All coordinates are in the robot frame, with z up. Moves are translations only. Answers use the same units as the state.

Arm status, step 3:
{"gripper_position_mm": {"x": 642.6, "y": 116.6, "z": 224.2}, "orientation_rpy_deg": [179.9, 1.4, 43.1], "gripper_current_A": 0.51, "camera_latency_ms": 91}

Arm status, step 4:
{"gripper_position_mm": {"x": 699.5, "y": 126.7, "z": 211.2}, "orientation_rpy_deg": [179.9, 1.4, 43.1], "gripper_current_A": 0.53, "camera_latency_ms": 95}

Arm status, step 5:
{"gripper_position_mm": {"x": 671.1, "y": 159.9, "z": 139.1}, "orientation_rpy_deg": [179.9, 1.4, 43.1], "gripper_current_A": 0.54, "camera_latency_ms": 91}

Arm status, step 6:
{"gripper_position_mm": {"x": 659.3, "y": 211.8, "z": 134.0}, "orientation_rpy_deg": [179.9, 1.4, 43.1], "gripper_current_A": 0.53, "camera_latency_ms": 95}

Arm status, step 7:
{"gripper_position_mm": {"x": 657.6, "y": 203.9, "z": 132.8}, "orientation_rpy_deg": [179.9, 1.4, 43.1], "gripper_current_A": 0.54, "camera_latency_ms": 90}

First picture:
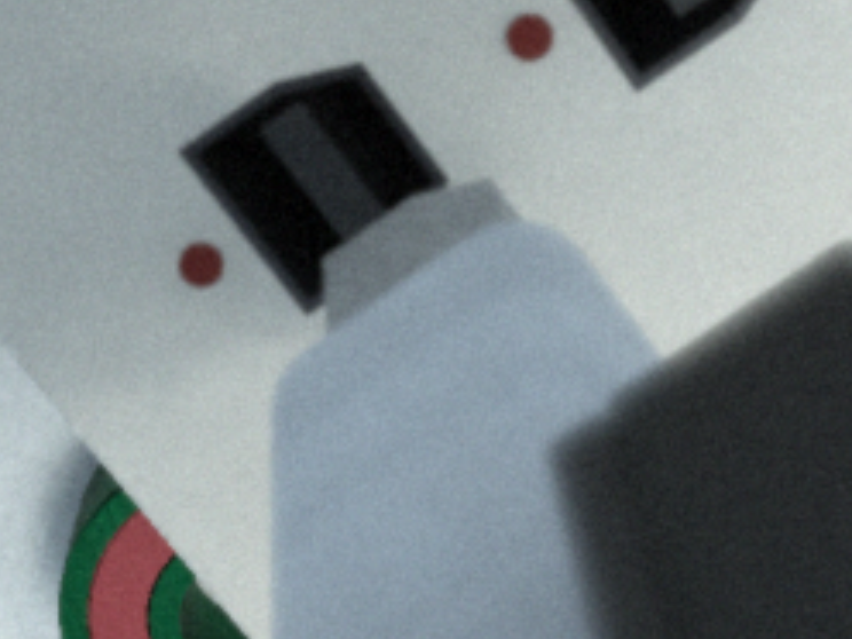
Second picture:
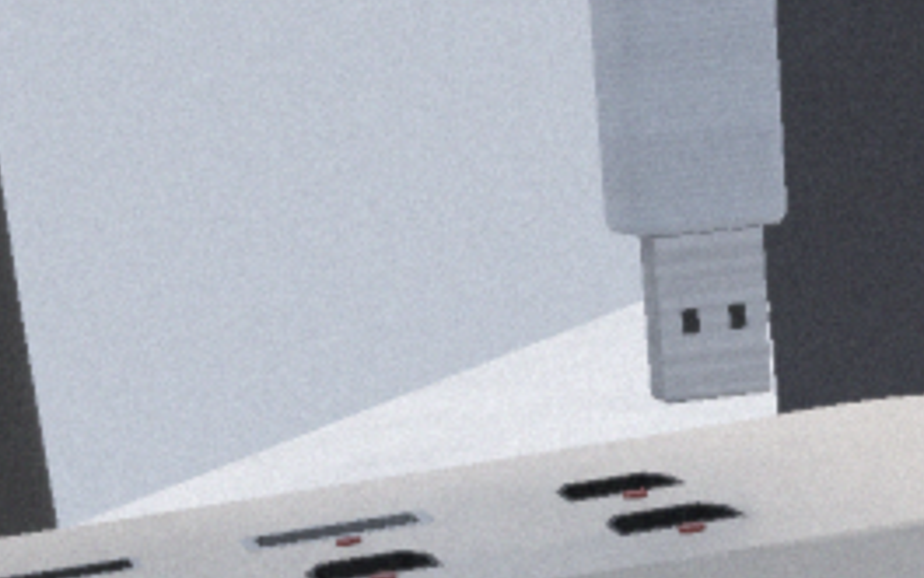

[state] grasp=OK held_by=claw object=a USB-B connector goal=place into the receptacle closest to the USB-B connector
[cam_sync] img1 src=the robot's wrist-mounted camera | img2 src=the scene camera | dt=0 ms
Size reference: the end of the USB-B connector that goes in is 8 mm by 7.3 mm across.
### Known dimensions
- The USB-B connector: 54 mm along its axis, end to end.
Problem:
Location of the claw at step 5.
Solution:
{"x": 671.1, "y": 159.9, "z": 139.1}
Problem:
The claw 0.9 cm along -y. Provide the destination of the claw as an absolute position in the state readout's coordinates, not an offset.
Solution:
{"x": 657.6, "y": 194.9, "z": 132.8}
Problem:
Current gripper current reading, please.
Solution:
0.54 A
